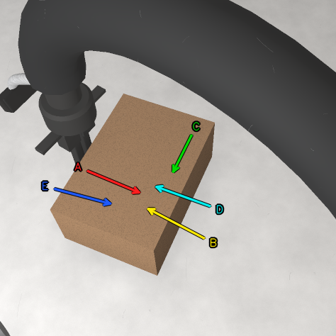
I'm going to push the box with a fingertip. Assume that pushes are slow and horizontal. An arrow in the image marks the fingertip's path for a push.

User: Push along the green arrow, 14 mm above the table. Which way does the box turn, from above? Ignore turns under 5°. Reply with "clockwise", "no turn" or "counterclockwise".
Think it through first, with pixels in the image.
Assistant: The push goes from [191, 135] to [173, 171].
In the image, it goes mostly down.
The center of mass is at [139, 180]. Projected to the push's height, it's at [141, 190].
The push's line passes right of the center of mass.
Pushing down, right of the center of mass, turns it clockwise.
Answer: clockwise
